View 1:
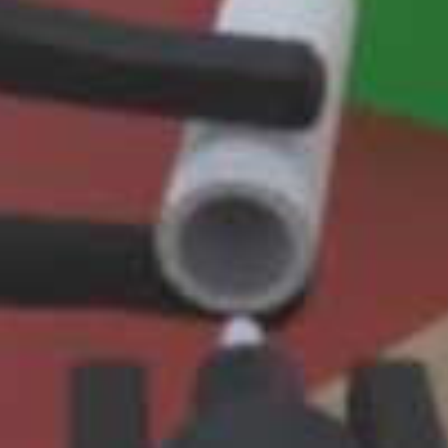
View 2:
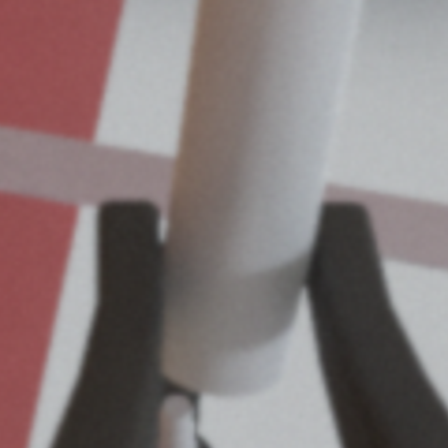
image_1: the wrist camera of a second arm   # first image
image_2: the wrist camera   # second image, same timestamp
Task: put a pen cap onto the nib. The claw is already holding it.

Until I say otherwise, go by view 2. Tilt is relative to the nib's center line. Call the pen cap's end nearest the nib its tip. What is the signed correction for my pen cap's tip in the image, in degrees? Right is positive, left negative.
4°

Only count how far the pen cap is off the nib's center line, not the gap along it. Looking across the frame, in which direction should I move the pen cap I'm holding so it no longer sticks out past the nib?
To the left.

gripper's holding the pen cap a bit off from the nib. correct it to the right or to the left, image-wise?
to the left

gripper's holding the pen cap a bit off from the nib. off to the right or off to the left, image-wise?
to the right

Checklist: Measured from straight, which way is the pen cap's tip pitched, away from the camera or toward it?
The tip is pitched 10° toward the camera.

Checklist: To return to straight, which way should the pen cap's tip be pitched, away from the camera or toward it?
The tip should be pitched 10° away from the camera.
